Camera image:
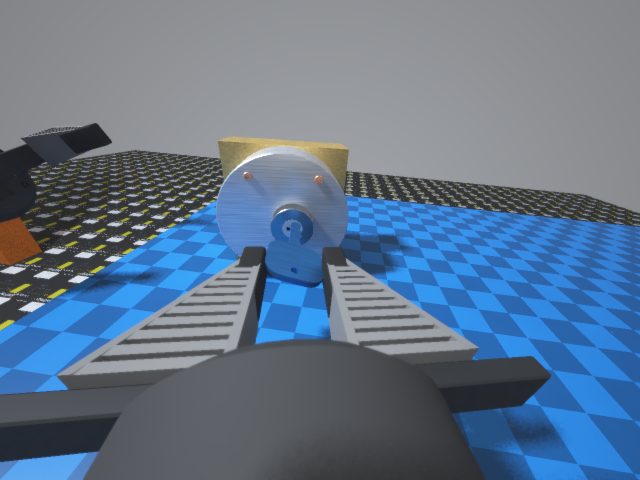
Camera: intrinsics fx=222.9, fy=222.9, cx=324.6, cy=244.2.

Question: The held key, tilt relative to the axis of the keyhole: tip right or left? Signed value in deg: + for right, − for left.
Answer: 1
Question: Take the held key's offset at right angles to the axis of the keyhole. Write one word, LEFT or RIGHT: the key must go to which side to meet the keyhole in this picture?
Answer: LEFT
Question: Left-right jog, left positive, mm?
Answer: 2.6 mm
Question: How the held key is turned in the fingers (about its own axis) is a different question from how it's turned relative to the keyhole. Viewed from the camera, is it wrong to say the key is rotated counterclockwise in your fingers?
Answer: Yes
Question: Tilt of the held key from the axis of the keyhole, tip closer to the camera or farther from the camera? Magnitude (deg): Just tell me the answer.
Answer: 0°
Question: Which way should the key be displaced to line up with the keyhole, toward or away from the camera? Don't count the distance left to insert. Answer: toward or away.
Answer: away
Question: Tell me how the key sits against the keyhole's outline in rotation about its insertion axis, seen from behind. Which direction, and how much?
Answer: Clockwise, 19 degrees
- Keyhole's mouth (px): (292, 228)
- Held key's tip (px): (296, 223)
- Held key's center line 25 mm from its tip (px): (295, 244)
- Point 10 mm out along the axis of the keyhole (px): (292, 236)
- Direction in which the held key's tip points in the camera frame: [-0.09, -0.51, 0.85]
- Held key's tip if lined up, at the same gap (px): (292, 232)
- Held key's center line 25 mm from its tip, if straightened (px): (296, 244)
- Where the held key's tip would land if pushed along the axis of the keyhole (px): (296, 220)
